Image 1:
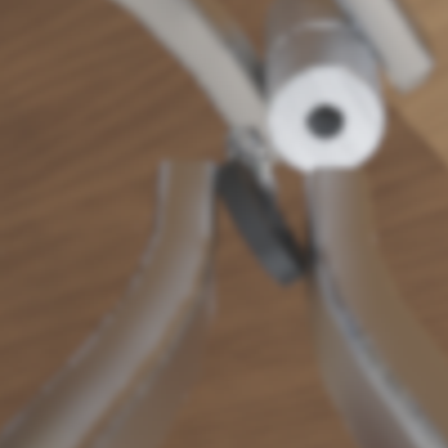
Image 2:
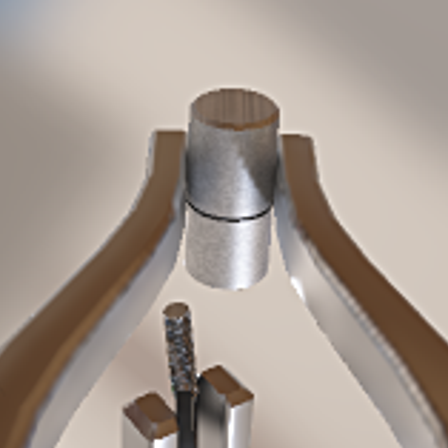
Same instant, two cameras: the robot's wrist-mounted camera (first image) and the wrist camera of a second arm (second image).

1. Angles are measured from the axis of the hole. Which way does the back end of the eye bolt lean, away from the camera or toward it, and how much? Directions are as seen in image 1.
Toward the camera, 4 degrees.

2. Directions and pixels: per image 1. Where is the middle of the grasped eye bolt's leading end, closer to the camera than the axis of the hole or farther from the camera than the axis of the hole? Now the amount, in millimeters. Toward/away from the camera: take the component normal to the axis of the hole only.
1 mm closer

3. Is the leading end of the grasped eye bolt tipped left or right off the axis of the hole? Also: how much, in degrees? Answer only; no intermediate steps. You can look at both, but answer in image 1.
5° left

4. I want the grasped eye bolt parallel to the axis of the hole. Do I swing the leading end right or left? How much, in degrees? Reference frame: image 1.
5° right

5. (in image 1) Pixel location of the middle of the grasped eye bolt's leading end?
(244,142)

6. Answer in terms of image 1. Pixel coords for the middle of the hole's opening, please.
(325,122)

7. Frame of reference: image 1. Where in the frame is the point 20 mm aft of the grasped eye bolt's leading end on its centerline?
(258,207)

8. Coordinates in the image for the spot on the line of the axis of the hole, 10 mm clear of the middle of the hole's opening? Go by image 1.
(328,157)

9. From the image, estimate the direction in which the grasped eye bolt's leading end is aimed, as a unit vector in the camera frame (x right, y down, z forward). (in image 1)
[-0.09, -0.39, 0.92]

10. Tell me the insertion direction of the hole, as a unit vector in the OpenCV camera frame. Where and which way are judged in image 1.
[-0.01, -0.46, 0.89]

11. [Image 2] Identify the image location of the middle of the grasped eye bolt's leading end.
(176,309)

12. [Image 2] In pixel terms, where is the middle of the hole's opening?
(226,266)

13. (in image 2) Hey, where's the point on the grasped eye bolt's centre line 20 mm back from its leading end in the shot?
(185,398)

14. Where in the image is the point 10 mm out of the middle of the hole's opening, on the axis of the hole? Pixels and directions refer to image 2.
(224,311)

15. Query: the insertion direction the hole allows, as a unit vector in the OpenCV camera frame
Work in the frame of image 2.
[0.03, -0.89, -0.46]

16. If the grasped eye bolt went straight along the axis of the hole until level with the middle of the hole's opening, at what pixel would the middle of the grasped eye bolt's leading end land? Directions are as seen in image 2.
(177,282)

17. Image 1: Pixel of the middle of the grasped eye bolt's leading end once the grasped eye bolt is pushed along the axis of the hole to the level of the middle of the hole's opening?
(244,121)

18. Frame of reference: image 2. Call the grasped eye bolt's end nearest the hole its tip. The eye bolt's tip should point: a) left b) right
b

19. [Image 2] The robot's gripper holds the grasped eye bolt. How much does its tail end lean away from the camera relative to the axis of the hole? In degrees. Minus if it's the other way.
-1

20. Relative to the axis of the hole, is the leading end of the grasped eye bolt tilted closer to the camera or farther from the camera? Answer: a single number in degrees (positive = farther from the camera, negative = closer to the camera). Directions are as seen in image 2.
1
